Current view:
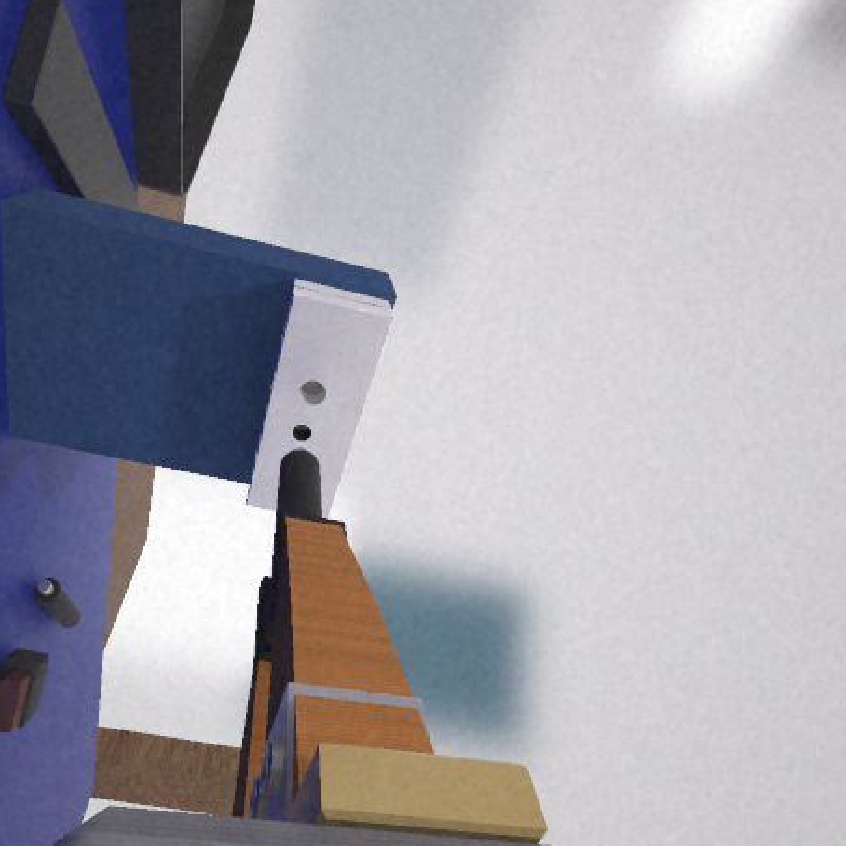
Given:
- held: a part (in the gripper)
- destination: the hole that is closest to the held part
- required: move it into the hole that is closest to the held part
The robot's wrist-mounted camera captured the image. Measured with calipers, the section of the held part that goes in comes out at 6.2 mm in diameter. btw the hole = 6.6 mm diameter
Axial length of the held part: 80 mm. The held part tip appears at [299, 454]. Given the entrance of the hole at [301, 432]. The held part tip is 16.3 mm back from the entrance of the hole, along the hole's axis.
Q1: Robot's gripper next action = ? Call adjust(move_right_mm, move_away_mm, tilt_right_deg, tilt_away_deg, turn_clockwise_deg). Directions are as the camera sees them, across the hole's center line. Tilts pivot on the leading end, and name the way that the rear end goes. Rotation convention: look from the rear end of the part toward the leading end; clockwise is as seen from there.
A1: adjust(0.2, 1.5, -1, 7, 0)
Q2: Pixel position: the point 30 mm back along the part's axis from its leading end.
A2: [299, 502]
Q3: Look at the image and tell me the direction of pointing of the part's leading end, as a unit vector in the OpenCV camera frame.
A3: [-0.01, -0.40, 0.92]
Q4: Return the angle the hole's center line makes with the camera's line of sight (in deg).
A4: 32°
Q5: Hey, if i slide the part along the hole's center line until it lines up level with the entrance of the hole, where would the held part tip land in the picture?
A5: [301, 429]
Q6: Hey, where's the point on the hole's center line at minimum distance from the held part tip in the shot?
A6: [300, 458]
